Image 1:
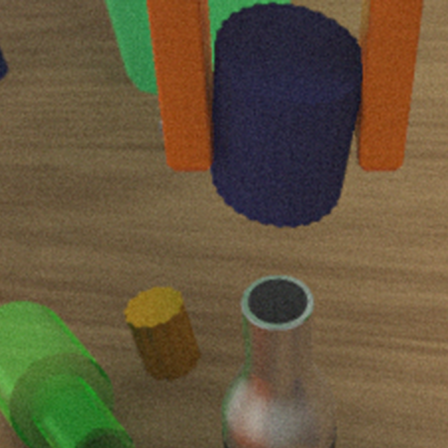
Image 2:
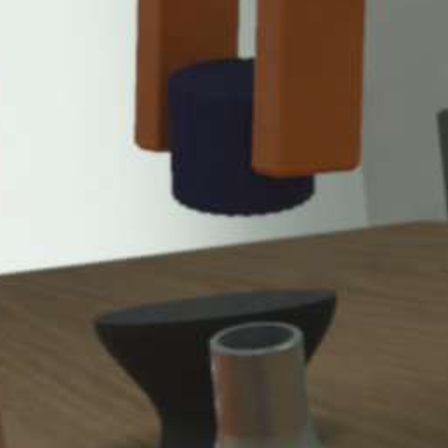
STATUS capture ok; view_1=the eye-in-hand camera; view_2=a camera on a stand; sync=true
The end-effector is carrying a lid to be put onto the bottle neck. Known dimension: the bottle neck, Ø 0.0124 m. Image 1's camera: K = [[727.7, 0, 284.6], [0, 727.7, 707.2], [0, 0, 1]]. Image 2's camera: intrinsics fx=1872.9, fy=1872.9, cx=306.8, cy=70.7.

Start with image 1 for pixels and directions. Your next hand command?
Tilt the lid's rear end 7° left, pivoting on its leading end. Then slide it straight on.
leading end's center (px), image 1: (276, 179)
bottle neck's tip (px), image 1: (277, 301)
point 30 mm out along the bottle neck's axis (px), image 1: (275, 102)
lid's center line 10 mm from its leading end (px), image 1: (285, 102)
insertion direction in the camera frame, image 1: [0.00, 0.34, 0.94]
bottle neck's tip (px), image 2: (255, 337)
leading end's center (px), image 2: (243, 191)
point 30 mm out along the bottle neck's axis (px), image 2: (235, 118)
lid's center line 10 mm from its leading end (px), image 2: (241, 118)
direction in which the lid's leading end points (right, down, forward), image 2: [0.01, 0.96, 0.29]
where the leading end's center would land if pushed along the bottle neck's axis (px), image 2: (256, 336)
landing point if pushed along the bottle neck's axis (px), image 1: (278, 300)
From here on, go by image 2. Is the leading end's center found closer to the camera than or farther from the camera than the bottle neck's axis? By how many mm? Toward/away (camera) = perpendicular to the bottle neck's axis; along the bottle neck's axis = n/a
0.1 mm farther
